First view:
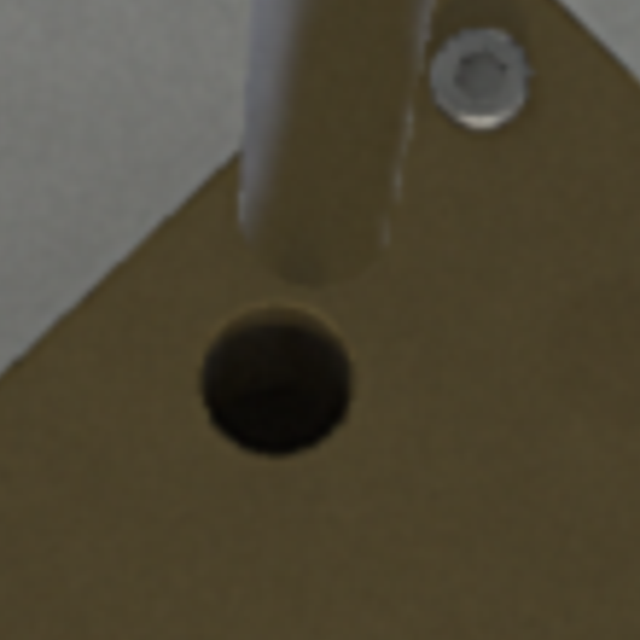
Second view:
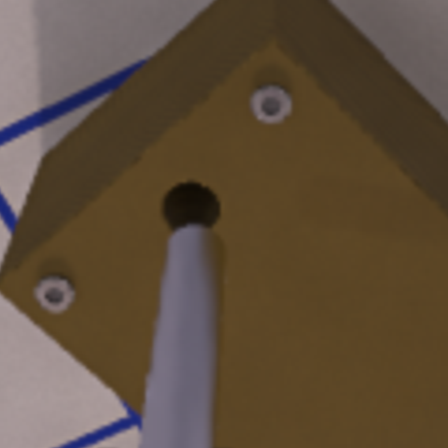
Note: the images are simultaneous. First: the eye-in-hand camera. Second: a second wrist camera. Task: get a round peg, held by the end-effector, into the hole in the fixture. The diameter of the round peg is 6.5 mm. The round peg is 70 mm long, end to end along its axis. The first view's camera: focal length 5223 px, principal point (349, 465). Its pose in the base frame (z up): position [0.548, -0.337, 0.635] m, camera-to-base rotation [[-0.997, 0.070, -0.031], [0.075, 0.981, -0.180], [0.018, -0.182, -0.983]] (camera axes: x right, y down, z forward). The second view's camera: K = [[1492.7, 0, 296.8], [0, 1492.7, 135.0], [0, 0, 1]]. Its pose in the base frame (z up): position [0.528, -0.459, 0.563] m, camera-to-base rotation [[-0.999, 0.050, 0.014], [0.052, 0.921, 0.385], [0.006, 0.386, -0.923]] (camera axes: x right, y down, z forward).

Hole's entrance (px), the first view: (277, 379)
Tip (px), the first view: (316, 211)
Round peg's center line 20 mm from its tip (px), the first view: (330, 91)
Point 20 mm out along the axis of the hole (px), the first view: (279, 284)
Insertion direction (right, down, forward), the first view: [-0.02, 0.18, 0.98]
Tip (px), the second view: (195, 253)
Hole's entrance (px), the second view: (191, 209)
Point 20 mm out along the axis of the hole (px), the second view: (179, 290)
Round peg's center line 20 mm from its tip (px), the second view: (186, 351)
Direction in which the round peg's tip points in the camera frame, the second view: [-0.02, -0.39, 0.92]
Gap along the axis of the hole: 18.1 mm
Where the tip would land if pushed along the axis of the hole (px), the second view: (204, 182)
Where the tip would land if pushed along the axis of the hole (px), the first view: (311, 303)
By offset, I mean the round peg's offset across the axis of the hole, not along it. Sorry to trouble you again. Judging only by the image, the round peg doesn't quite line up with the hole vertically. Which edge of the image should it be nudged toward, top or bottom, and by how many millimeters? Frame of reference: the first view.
Bottom, 3.5 mm
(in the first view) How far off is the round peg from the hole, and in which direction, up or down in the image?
3.5 mm up
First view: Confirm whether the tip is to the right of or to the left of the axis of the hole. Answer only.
Right
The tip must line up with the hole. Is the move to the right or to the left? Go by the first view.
Left
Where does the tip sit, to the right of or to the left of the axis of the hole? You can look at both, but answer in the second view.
Right
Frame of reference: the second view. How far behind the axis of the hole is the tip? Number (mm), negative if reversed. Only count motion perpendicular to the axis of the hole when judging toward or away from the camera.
-3.7
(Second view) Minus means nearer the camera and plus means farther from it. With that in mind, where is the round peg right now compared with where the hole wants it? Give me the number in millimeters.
-3.7 mm
